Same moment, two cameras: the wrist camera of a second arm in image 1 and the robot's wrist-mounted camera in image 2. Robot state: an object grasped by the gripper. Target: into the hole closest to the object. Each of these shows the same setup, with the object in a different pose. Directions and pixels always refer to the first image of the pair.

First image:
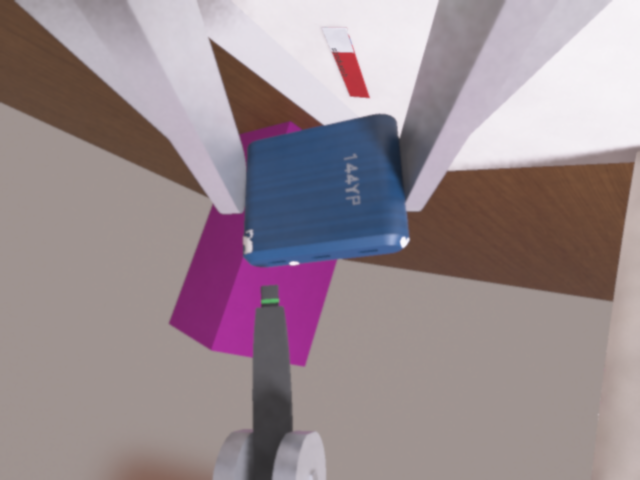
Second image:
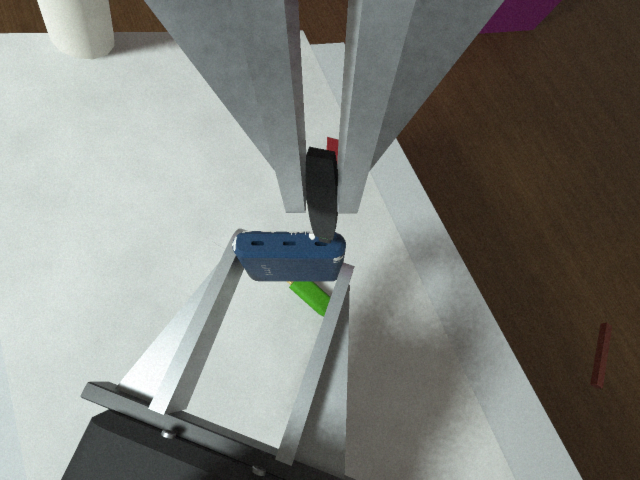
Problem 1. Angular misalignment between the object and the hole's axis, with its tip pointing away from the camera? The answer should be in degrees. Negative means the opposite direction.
-2
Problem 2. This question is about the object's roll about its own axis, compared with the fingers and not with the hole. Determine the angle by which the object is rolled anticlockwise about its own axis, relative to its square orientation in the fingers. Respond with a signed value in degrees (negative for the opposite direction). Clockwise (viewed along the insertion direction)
-14
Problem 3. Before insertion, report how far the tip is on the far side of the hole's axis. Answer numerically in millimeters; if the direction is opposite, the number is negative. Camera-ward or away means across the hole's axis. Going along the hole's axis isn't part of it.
-0.8
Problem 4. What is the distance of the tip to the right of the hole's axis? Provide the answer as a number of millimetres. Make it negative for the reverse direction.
-1.9
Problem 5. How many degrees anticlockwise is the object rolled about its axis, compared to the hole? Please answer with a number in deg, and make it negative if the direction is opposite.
-14

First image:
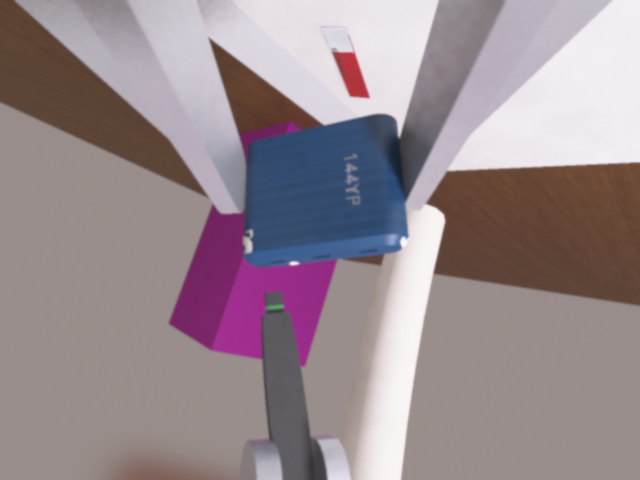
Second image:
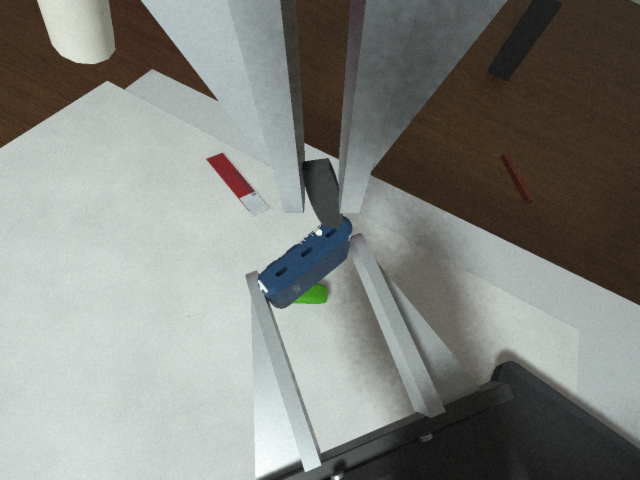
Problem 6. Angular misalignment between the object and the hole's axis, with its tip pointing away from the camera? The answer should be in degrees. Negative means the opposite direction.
3
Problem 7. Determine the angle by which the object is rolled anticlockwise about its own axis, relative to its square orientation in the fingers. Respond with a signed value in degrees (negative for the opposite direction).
5
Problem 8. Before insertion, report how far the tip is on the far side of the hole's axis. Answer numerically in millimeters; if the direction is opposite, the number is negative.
-0.7
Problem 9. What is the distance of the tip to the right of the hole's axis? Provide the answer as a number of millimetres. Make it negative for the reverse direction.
-1.0
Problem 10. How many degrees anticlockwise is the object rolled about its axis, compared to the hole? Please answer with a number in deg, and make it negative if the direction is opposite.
-35

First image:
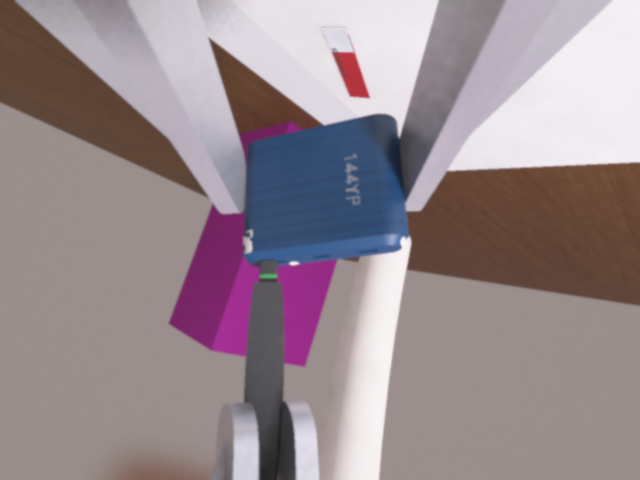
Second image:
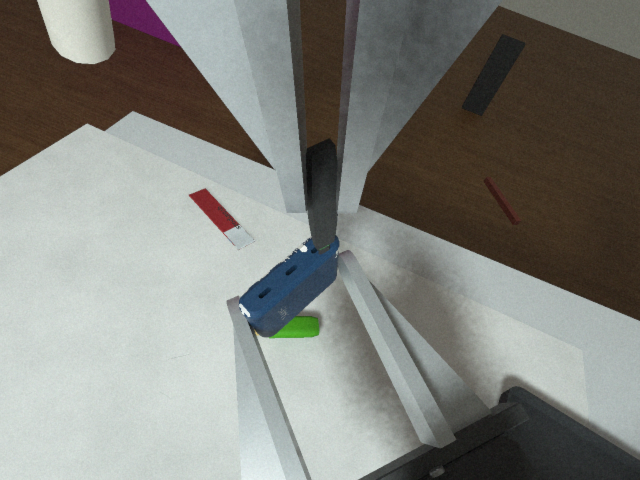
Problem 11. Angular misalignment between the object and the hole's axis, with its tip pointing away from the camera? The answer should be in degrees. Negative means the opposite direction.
-6
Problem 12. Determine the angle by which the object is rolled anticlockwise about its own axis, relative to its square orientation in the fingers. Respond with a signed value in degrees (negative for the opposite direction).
32
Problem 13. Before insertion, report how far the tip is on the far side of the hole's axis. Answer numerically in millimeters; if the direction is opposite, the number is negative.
-2.0
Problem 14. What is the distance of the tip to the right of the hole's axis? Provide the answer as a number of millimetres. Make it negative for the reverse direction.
-2.2
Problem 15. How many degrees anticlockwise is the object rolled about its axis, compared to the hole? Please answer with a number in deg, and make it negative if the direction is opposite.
-12

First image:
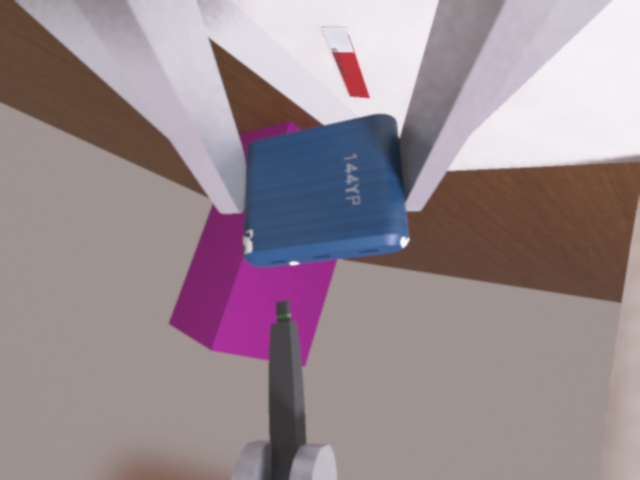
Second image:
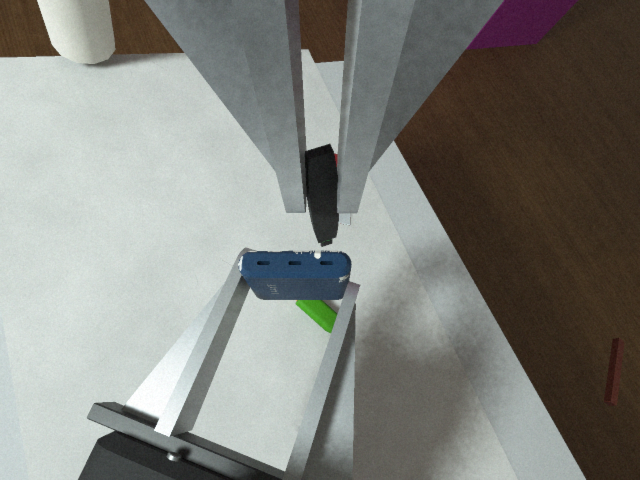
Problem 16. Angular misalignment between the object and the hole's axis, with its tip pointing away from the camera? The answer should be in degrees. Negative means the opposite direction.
-2
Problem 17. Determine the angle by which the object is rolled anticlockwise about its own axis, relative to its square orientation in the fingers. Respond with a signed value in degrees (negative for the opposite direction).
19
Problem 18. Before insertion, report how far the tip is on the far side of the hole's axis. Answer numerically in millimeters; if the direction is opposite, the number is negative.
3.4
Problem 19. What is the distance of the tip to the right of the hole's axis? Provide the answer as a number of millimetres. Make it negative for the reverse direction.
1.6
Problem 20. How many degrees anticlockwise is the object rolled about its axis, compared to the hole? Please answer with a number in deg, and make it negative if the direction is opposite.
20
